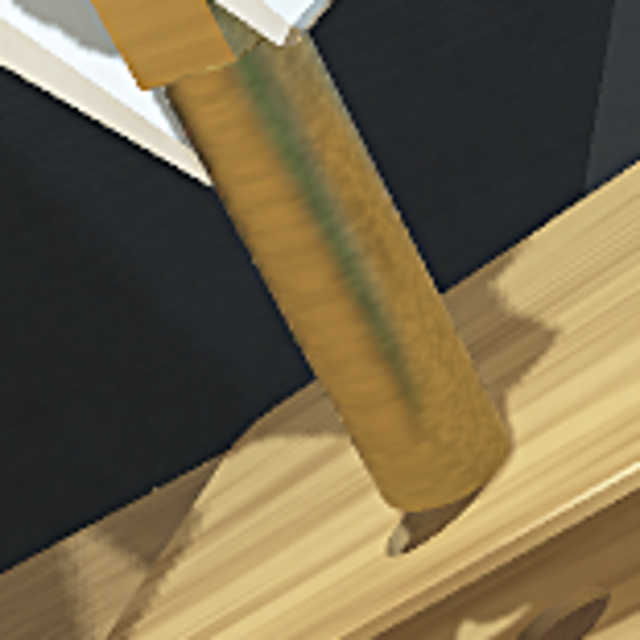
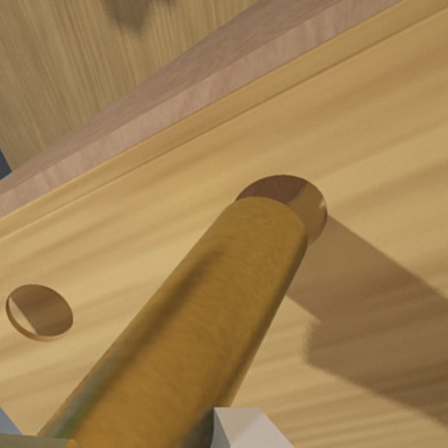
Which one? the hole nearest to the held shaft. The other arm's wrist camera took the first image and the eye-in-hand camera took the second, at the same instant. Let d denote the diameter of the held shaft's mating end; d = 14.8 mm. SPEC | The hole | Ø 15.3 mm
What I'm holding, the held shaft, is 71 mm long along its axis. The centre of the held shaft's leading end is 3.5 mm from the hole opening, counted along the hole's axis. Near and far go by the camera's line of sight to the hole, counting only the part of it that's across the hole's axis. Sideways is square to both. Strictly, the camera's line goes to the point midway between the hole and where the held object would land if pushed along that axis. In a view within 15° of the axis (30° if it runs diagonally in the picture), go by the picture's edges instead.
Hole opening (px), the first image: x=440, y=506
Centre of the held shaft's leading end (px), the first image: x=444, y=465
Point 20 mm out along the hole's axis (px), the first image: x=316, y=368
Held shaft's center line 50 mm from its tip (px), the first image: x=236, y=64
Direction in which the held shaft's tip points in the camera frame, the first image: [0.47, 0.74, 0.49]
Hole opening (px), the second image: x=277, y=218
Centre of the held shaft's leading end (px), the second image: x=259, y=237
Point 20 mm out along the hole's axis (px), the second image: x=294, y=279
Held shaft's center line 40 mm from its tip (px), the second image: x=150, y=403
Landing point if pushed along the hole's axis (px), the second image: x=257, y=228
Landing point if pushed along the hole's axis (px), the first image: x=465, y=489
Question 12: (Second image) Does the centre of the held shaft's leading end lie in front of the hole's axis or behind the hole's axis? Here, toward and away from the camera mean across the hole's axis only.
Behind
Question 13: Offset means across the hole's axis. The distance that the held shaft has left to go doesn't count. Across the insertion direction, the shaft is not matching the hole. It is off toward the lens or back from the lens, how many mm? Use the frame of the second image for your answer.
Back from the lens, 1.2 mm.
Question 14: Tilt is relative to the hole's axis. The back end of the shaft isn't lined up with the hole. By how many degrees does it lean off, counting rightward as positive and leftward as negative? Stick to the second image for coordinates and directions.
-21°
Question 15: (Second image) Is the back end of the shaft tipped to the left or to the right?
left
